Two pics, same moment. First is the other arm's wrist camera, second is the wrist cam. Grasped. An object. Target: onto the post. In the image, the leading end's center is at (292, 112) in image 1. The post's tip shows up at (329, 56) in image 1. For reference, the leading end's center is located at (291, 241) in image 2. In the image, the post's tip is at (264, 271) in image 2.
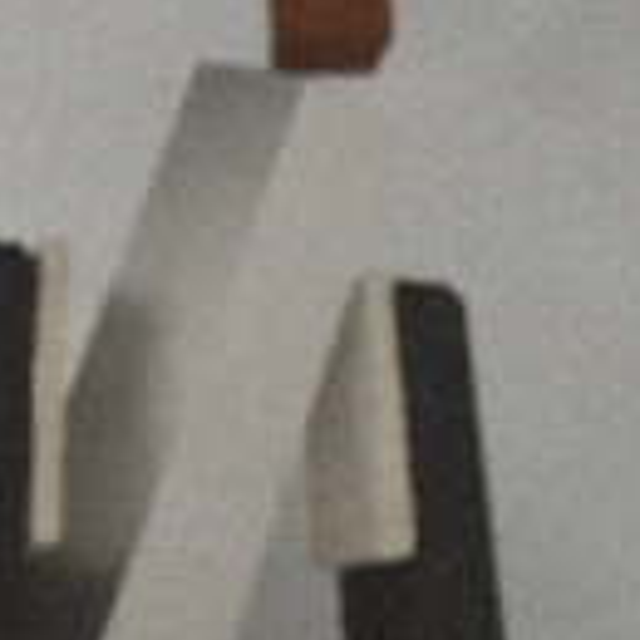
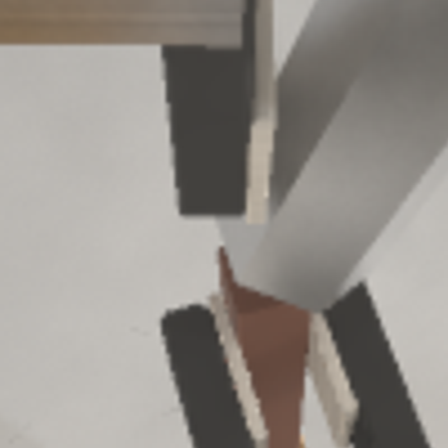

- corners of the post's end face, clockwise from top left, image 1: (280, 35), (396, 35), (374, 75), (268, 75)
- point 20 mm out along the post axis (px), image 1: (340, 288)
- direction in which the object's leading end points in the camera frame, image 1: [0.36, -0.90, 0.25]
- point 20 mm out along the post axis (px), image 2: (264, 178)
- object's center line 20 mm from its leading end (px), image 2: (363, 127)
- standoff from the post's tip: 5.0 mm
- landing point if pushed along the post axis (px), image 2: (291, 262)
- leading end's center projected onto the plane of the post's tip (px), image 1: (290, 57)

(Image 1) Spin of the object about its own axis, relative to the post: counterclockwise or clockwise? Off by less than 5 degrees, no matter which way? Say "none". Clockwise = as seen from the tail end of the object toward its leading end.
none

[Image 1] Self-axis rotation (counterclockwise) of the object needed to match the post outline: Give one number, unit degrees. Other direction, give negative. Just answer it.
0

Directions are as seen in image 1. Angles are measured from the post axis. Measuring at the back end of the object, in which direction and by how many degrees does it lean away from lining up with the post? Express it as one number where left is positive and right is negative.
+21°

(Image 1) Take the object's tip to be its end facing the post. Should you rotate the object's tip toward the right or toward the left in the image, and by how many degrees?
Toward the left, 21°
